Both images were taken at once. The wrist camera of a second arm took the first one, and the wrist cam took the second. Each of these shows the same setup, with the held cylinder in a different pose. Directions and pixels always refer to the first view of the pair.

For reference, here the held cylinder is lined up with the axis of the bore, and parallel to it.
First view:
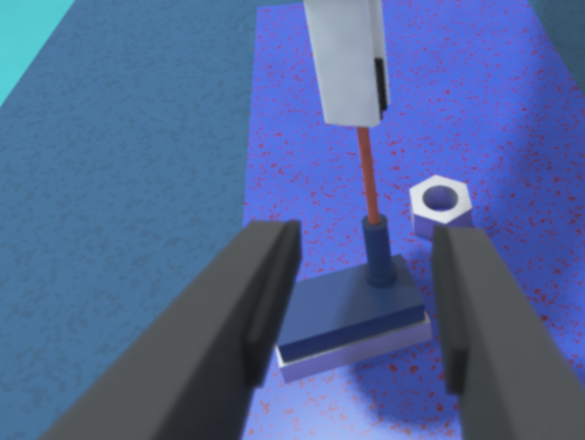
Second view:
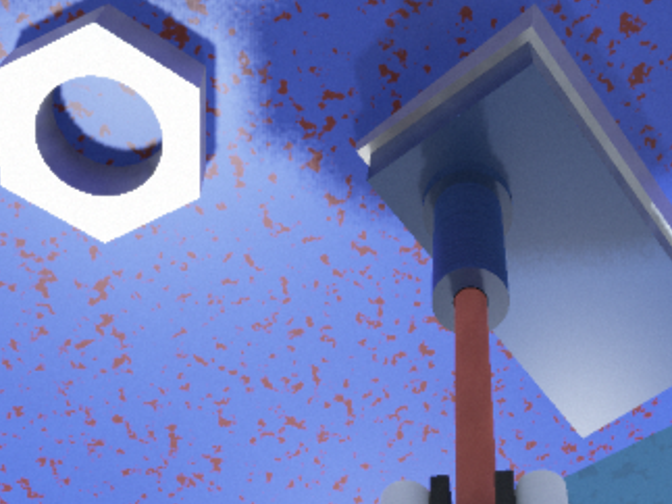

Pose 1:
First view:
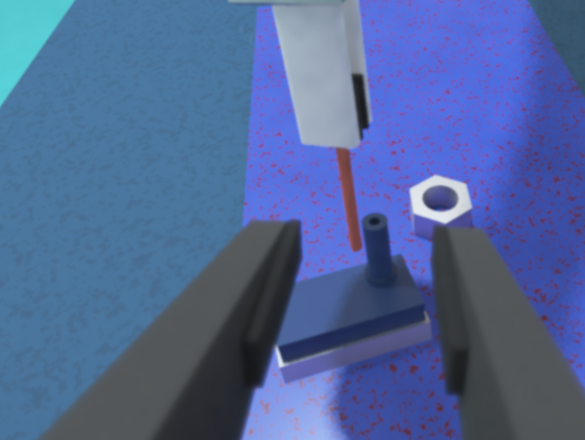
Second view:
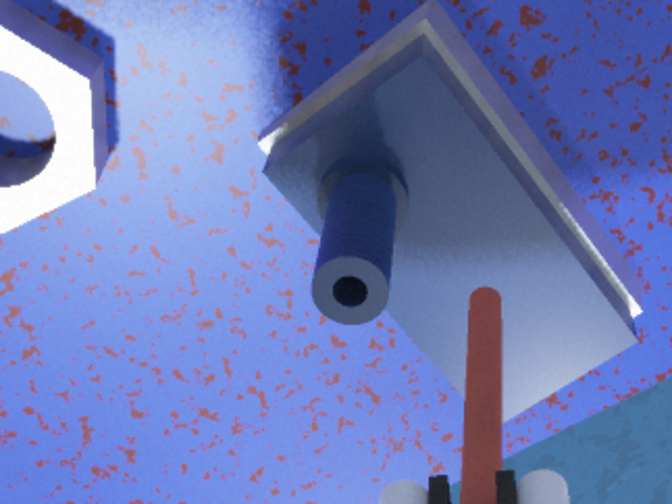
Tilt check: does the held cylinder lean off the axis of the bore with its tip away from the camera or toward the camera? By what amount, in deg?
toward, 2 deg
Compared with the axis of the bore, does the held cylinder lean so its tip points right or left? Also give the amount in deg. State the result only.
left, 1 deg
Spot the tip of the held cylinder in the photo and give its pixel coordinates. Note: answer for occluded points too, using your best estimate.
[356, 247]
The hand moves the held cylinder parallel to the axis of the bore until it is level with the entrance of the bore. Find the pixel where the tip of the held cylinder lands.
[357, 252]

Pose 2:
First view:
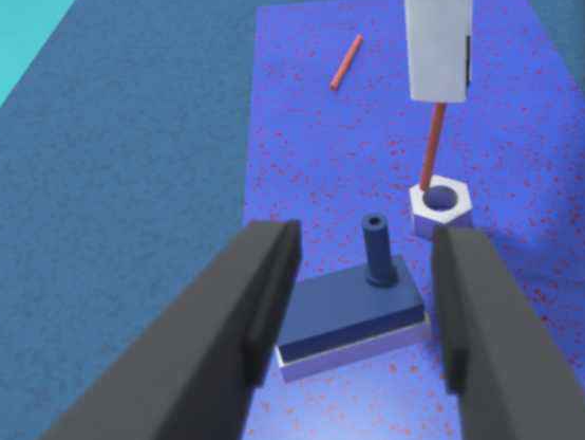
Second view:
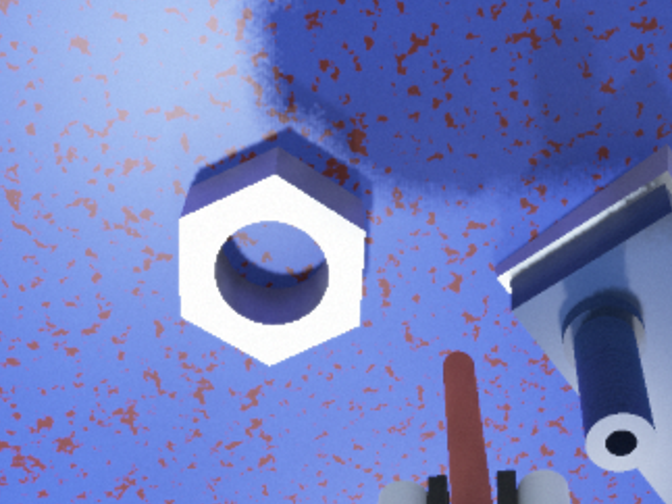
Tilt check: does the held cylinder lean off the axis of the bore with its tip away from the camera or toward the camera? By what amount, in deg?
away, 7 deg
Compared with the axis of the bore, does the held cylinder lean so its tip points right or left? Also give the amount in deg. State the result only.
left, 10 deg
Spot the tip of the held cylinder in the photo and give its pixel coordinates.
[424, 188]
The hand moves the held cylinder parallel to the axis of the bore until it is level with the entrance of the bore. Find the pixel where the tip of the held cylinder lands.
[424, 189]

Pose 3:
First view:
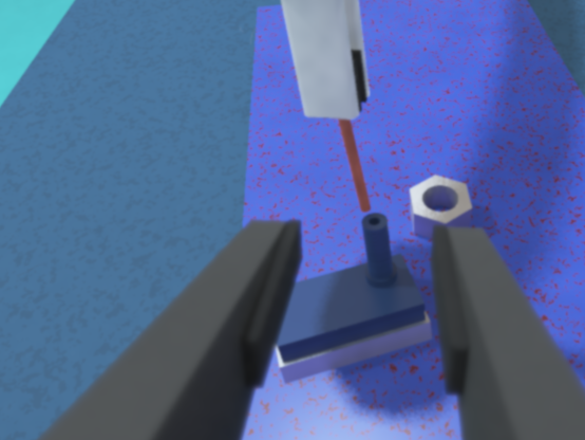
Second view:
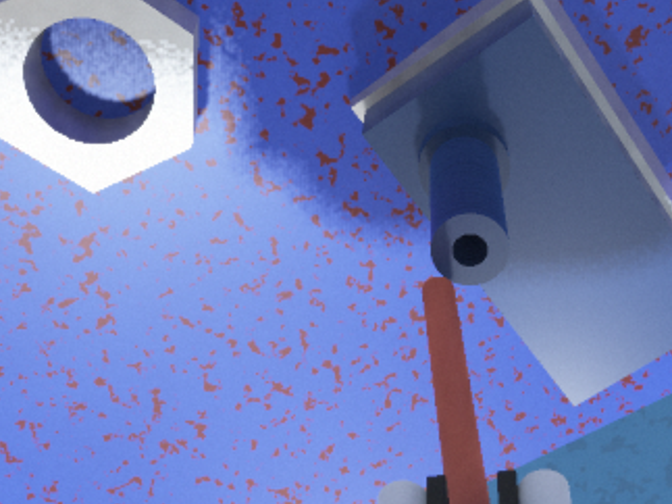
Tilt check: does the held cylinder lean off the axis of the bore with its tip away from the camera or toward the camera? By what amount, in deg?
away, 2 deg
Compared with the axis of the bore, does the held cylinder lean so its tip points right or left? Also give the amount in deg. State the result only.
right, 4 deg
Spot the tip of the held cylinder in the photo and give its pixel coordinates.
[365, 208]
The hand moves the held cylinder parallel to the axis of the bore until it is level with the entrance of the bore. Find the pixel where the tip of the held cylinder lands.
[366, 212]

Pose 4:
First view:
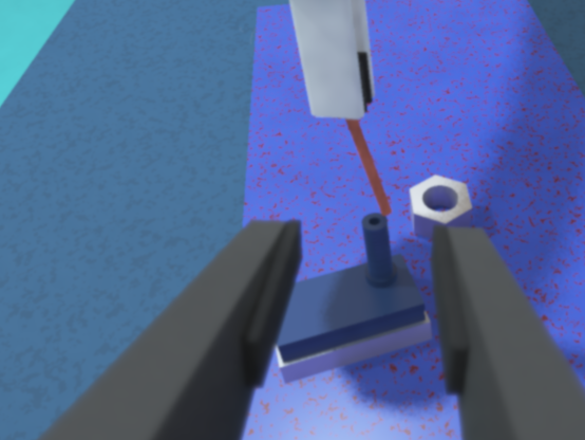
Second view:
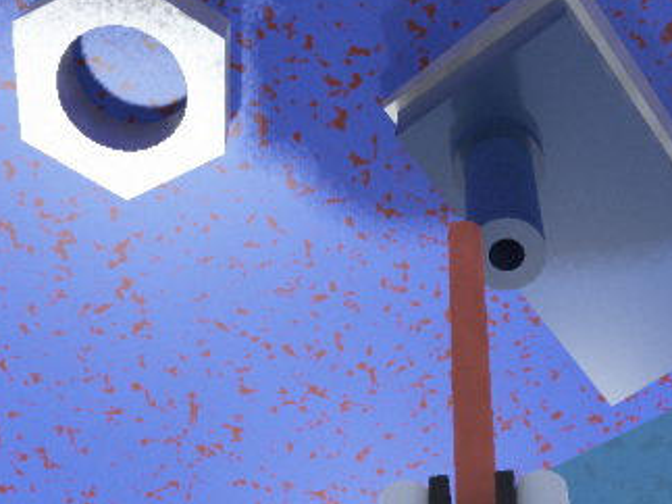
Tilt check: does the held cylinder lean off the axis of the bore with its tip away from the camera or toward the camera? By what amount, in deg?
toward, 4 deg
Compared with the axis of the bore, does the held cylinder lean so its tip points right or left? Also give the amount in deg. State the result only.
right, 12 deg
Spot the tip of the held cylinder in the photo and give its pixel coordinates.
[386, 212]
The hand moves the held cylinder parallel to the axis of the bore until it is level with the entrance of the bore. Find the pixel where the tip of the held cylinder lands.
[387, 213]
